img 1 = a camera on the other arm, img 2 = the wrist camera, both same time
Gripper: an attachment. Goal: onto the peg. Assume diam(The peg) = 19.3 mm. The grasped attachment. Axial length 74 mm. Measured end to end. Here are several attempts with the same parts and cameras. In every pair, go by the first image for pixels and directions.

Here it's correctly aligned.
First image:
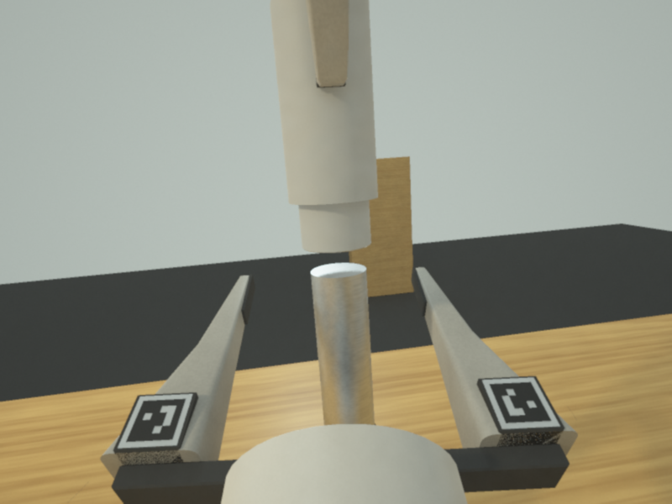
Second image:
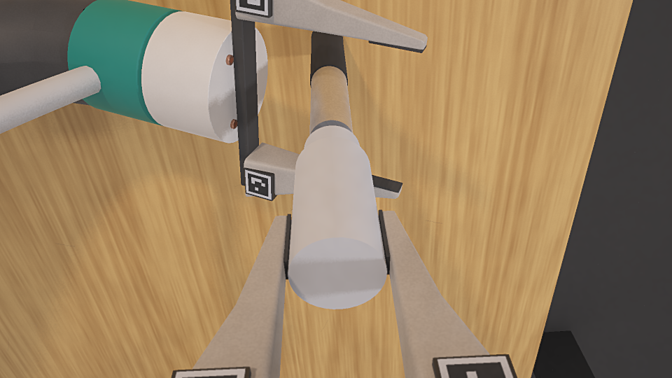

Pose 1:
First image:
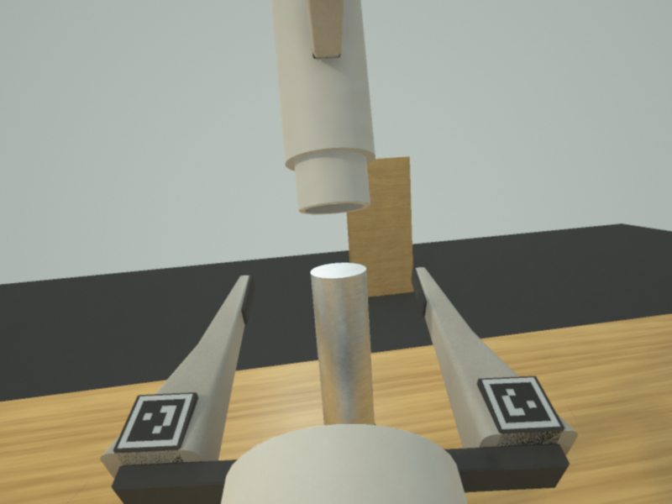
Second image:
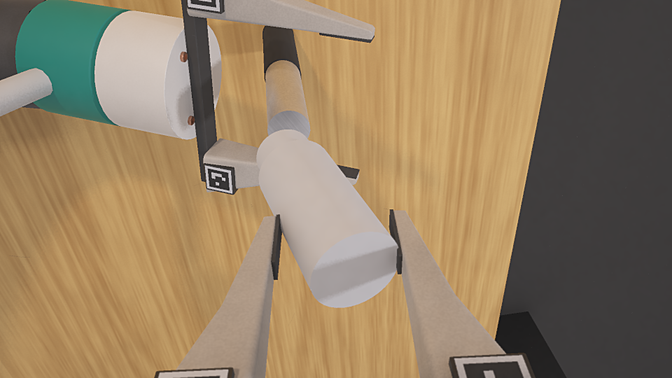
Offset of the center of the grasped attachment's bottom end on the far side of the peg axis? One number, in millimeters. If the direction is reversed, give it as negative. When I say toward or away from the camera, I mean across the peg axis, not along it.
-3
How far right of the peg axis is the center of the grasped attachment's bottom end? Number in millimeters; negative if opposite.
0

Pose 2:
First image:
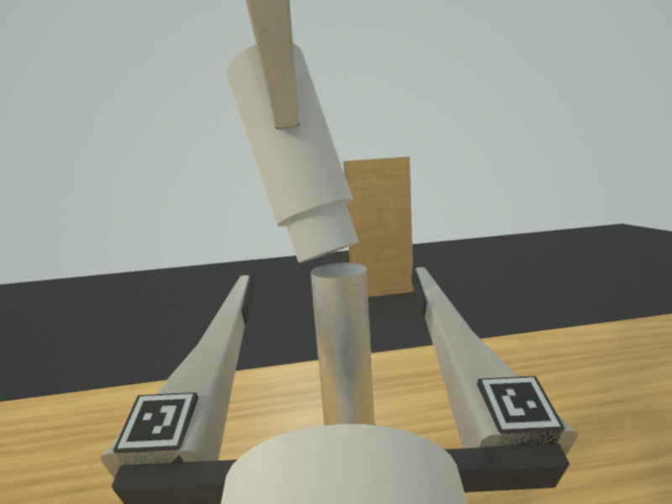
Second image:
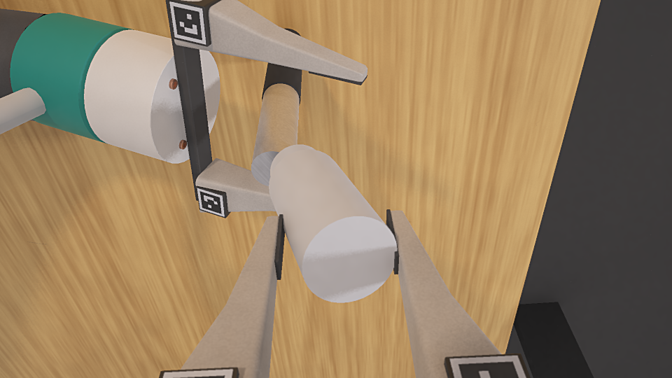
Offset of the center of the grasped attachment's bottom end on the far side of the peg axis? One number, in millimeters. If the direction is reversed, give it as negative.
+11
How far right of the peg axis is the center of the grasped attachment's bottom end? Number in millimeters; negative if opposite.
-3

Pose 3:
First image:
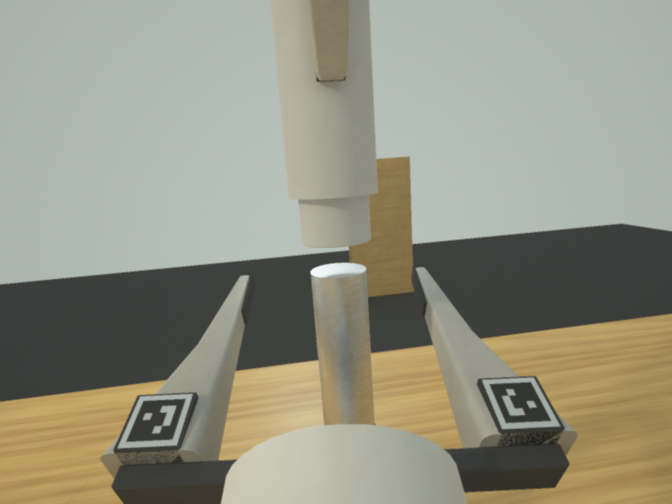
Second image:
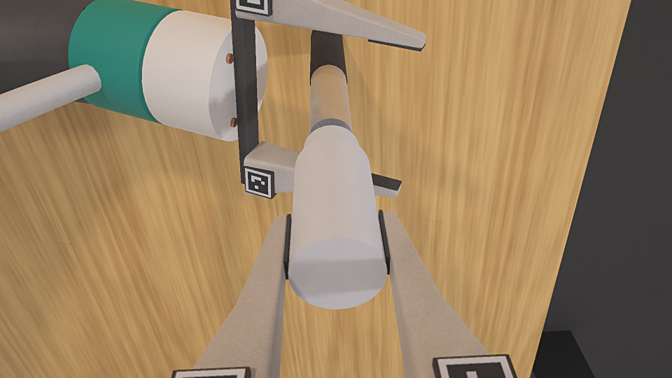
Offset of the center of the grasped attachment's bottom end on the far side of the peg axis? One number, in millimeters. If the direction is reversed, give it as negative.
0
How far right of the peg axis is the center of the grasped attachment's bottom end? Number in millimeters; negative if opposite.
0
